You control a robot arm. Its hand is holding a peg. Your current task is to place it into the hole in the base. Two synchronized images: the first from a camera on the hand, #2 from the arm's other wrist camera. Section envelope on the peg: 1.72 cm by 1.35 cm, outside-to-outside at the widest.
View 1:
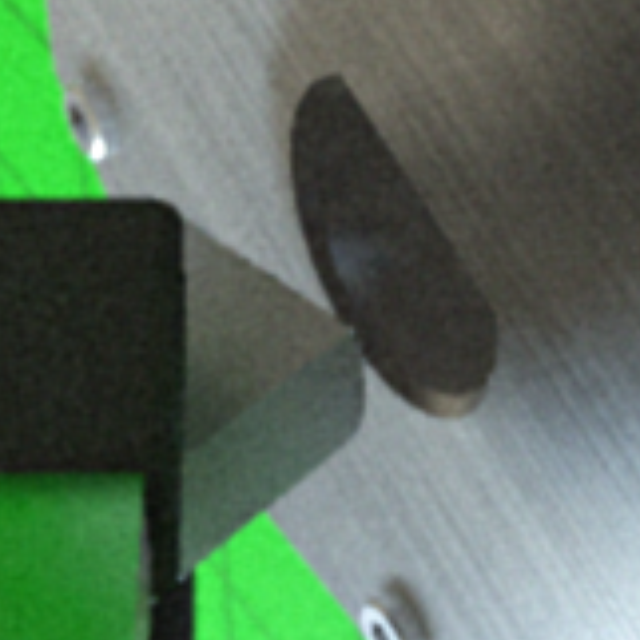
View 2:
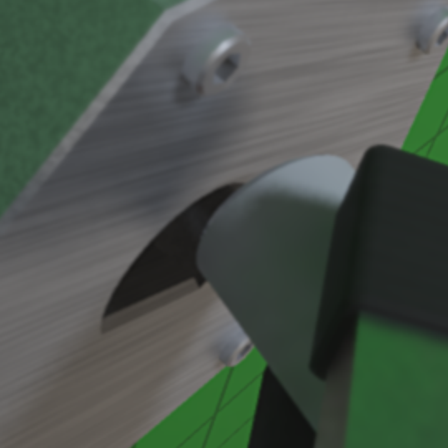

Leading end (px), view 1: [265, 320]
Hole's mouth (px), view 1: [386, 250]
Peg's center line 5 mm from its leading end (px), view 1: [206, 364]
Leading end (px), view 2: [271, 211]
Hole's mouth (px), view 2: [180, 263]
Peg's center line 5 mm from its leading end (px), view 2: [301, 250]
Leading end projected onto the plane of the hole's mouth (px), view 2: [238, 184]
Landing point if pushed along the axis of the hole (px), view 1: [326, 294]

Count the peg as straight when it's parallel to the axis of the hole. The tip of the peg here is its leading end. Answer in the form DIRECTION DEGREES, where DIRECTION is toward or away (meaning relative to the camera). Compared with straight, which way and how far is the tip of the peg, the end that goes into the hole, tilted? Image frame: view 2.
away 9

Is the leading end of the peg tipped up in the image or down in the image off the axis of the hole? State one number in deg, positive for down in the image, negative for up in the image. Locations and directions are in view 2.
-13

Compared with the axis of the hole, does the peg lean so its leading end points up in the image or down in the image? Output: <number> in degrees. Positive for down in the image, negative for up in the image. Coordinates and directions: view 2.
-13

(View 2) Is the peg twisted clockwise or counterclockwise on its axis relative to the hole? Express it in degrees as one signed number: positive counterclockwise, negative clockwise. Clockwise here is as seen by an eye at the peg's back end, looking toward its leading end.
+19

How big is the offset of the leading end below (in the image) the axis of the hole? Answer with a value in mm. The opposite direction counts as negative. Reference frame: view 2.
-9

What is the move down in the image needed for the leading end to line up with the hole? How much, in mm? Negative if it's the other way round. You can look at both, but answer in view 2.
+9

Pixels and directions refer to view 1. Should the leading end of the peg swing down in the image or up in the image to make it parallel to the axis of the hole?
Down

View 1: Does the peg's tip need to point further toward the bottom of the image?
Yes
